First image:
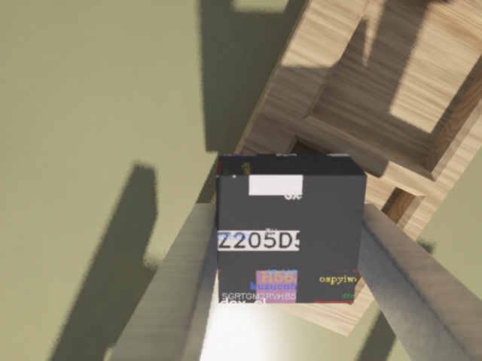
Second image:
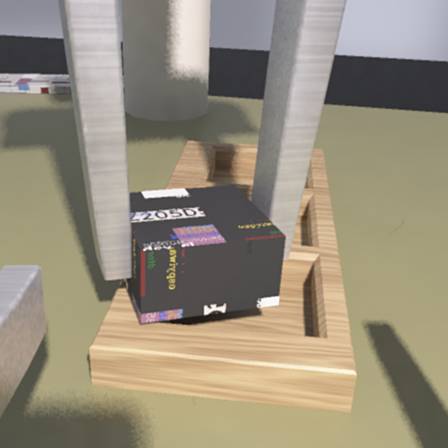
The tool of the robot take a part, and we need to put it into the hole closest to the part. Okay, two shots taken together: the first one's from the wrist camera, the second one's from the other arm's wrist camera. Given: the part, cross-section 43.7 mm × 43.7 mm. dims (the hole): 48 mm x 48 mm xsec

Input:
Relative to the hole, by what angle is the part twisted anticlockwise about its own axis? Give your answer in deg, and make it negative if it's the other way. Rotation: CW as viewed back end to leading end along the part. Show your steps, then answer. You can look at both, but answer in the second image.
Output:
Across its leading end, its midline runs from (126,286) to (252,272)
Matched to the hole, that would run from (126,272) to (256,285)
So it's rolled about 25° anticlockwise
So: 25
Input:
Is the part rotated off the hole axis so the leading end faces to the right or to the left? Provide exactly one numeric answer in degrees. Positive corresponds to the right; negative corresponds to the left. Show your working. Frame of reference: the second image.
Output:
Leading end at (191,279)
20 mm back along its center line: (193,224)
If it were straight, that would be at (192,225)
The difference has a component of 1.2 px to the right
At about 3.14 px/mm, that's 1.2 / 3.14 = 0.4 mm
Its back end leans asin(0.4 / 20) = 1° that way, so its leading end points to the left
So: -1
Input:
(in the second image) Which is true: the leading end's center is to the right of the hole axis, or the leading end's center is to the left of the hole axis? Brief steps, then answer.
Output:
Leading end at (191,279), hole at (243,284)
Gap along the axis ≈ 1.2 mm
Pushed straight in, it lands at (191,282)
Its miss has a component of 52.8 px to the left
Scale that way ≈ 3.01 px/mm
Offset = 52.8 / 3.01 = 17.5 mm
So: Left
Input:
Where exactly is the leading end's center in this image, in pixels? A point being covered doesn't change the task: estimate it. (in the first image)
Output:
(281,212)
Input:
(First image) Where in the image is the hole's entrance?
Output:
(325,226)
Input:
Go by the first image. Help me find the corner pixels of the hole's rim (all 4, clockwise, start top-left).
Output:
(297,142), (418,197), (349,299), (238,253)
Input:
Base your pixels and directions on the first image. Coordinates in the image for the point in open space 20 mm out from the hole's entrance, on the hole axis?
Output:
(335,254)
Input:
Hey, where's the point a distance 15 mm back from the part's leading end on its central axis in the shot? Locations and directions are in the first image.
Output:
(285,230)
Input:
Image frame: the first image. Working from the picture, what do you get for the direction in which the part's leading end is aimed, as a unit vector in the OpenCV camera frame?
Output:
[0.00, -0.34, 0.94]
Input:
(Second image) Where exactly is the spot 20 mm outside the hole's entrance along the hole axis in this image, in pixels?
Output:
(247,230)
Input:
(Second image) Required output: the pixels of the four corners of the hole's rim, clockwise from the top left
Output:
(183,245), (314,256), (320,333), (159,318)
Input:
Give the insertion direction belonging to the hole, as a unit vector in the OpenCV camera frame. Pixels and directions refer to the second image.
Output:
[-0.02, 0.89, 0.45]
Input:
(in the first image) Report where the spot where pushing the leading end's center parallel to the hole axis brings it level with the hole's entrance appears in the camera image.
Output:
(281,210)
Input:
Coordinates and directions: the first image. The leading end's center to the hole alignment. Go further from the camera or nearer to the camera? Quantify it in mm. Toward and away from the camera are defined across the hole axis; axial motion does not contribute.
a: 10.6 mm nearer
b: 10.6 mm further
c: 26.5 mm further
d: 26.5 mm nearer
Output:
b
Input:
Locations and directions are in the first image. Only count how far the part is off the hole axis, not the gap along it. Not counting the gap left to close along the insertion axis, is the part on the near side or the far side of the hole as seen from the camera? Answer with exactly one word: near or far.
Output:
near
